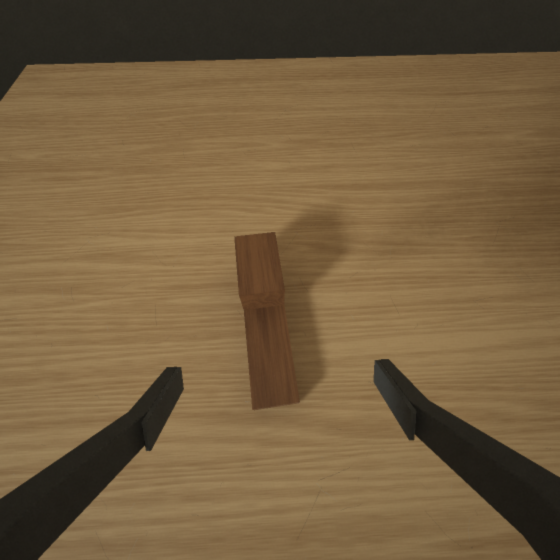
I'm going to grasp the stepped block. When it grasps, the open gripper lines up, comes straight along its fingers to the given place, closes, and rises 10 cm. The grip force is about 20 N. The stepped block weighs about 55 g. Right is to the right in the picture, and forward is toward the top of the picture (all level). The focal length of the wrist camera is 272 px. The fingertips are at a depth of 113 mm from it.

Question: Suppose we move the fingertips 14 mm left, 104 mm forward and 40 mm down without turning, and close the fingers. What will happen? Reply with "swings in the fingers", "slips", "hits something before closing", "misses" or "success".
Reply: misses
